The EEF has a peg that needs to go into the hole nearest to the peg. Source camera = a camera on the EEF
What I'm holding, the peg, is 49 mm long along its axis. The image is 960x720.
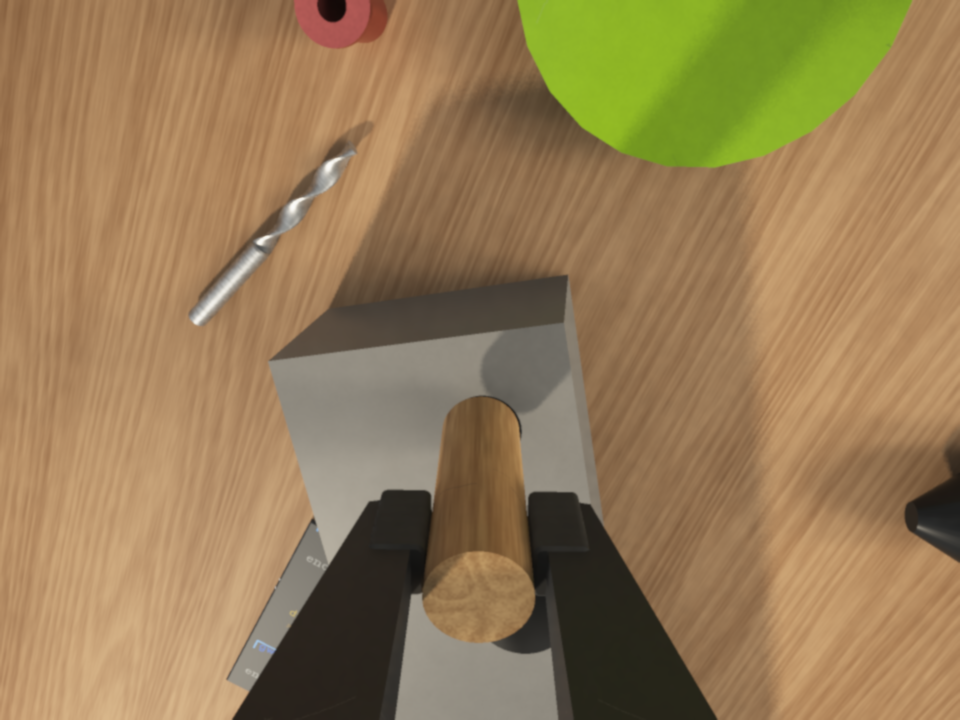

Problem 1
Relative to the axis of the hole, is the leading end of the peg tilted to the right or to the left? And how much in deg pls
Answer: left, 7°
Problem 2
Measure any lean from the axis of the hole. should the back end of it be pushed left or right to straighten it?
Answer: left
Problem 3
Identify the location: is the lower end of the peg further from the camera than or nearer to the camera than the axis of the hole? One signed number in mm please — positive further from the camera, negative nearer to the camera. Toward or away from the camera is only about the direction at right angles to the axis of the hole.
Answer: -2.9
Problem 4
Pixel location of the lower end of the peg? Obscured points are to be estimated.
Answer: (480, 431)
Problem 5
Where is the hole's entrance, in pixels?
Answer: (484, 429)
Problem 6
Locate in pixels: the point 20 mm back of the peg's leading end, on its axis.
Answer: (480, 484)
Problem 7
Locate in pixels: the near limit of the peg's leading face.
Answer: (490, 397)
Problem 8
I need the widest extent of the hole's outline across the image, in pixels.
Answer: 75 px
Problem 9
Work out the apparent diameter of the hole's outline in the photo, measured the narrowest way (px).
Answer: 66 px
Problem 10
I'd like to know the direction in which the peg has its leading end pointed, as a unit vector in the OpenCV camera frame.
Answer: [0.00, -0.37, 0.93]
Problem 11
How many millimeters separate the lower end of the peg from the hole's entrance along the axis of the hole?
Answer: 6.8 mm
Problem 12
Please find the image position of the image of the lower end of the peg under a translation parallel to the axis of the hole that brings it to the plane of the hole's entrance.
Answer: (485, 416)
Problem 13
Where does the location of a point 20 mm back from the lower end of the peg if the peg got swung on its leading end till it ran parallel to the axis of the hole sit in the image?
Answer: (465, 483)
